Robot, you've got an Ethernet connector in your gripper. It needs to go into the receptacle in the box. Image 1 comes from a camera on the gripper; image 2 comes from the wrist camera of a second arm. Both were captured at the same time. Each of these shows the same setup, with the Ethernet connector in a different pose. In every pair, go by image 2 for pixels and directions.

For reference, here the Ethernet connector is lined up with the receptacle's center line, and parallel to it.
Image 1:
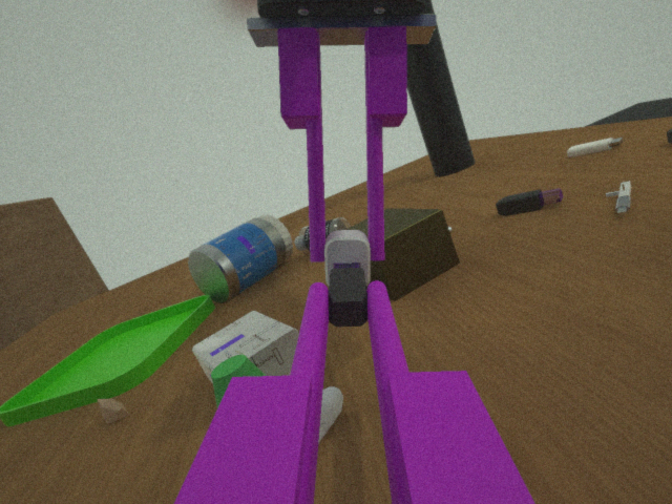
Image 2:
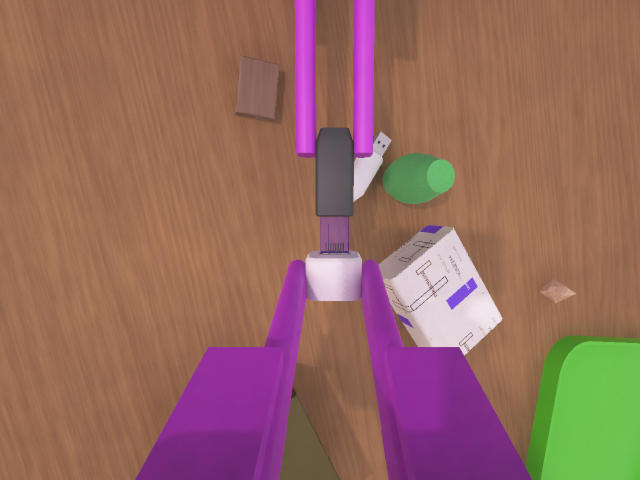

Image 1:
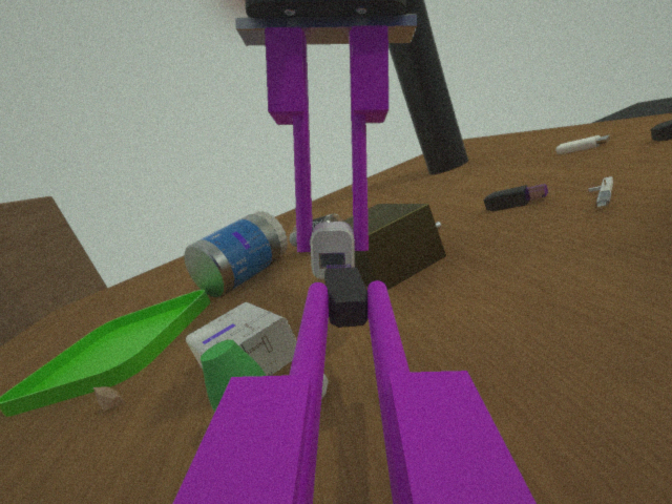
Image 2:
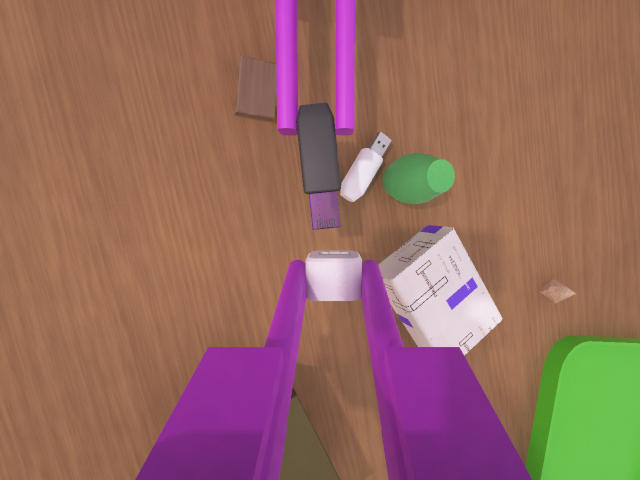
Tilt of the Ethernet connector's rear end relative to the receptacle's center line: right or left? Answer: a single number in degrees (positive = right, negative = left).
-6
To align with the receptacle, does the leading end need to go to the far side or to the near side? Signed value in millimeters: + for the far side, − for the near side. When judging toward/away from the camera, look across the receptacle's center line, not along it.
-2
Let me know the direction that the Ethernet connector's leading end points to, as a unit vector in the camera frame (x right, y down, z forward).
[0.10, 0.99, 0.10]

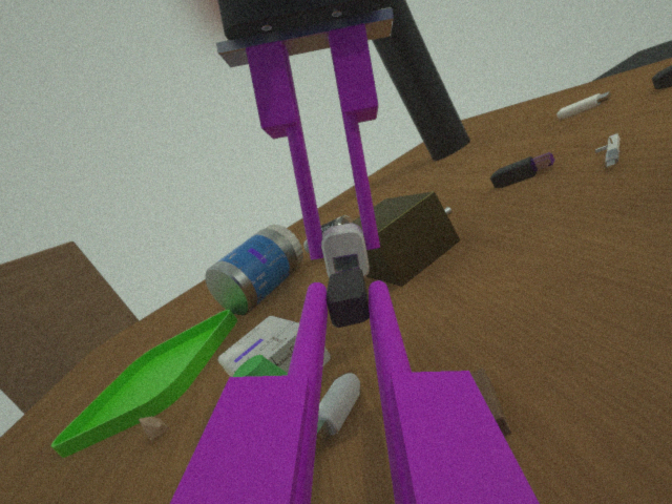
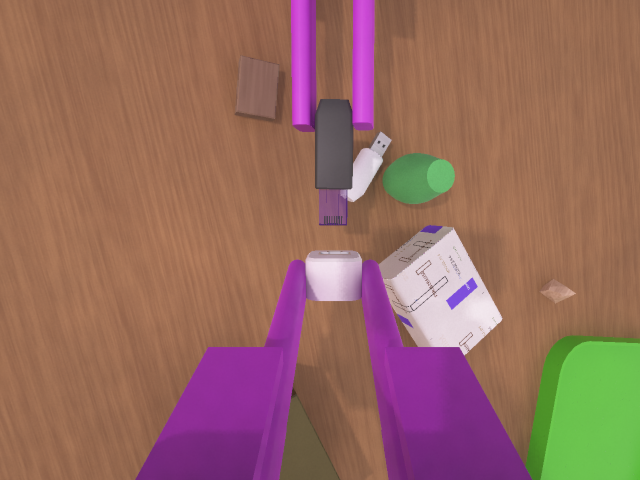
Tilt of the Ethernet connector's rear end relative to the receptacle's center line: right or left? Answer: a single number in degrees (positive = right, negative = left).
1
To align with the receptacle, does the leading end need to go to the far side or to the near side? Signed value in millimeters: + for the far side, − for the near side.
-3
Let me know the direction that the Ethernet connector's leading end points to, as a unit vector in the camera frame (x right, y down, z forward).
[-0.01, 0.99, 0.17]
